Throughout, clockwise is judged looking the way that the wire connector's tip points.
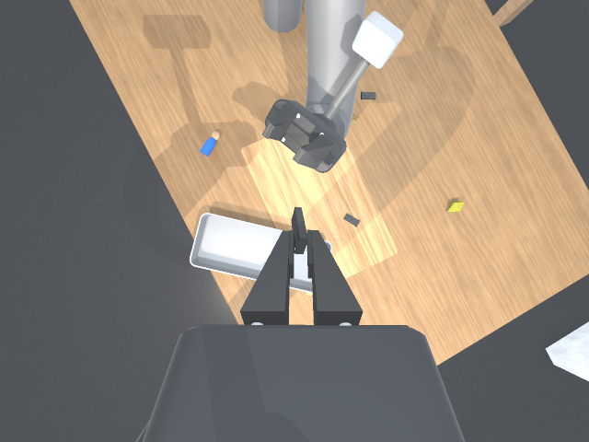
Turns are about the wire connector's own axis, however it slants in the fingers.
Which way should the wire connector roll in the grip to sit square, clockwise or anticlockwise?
anticlockwise
